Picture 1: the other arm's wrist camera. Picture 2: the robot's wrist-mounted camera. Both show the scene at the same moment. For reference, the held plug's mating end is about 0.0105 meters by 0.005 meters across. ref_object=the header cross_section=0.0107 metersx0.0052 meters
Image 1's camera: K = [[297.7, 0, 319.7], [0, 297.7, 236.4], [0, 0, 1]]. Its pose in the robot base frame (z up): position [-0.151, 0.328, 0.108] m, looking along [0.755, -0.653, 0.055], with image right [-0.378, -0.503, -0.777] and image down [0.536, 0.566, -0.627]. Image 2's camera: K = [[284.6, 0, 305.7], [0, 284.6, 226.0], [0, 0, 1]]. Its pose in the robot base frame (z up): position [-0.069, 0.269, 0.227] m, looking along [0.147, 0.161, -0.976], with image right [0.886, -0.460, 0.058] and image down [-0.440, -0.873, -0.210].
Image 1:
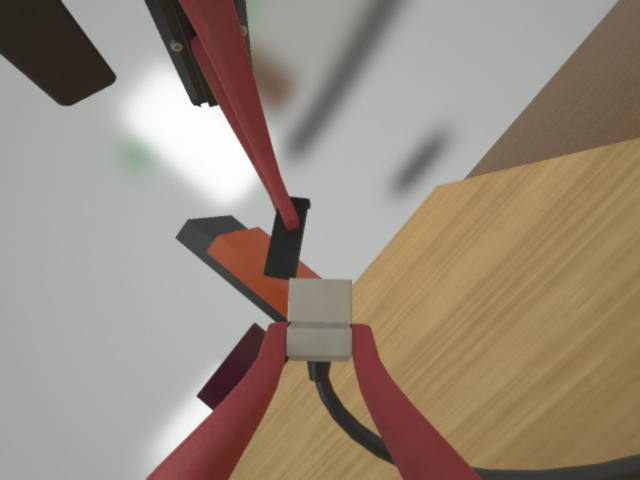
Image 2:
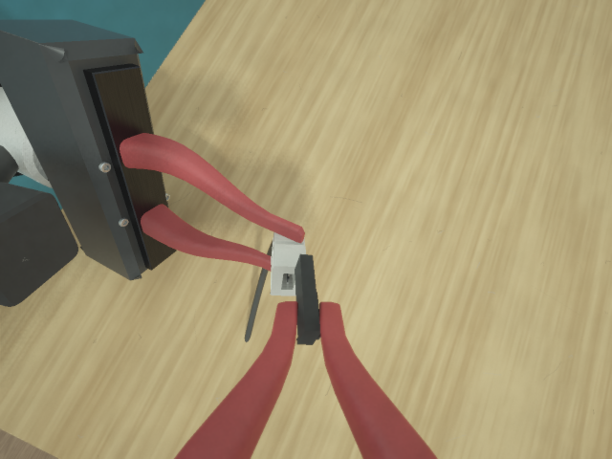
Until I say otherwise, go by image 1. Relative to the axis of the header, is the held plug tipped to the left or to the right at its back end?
Right
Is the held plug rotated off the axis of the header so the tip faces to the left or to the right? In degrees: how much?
7.7° left
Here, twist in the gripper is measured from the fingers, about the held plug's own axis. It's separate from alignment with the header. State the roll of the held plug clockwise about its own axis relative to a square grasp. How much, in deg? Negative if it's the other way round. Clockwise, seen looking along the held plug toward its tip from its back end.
13.2
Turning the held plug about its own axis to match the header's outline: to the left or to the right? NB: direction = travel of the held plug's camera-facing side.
Right
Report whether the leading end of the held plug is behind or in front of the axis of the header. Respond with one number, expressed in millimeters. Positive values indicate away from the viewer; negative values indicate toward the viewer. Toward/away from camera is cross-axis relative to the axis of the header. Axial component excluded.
5.3
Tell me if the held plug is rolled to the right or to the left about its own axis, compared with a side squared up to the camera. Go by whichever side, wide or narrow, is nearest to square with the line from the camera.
Left
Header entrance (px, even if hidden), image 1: (320, 281)
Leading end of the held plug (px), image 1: (279, 278)
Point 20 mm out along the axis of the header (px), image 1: (321, 223)
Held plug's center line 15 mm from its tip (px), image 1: (287, 237)
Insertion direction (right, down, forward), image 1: [-0.02, 0.97, -0.26]
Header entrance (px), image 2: (288, 282)
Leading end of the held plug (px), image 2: (303, 261)
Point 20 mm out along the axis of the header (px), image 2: (289, 325)
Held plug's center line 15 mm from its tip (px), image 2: (305, 296)
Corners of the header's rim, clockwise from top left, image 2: (283, 273), (296, 274), (292, 289), (281, 289)
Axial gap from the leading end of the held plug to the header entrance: 1.3 mm
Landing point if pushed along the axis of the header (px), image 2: (303, 259)
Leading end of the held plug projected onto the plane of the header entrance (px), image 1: (279, 281)
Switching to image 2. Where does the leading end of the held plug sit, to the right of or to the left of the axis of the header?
Right
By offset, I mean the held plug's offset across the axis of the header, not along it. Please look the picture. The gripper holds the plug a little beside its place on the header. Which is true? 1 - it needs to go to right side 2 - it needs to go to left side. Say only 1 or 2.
2
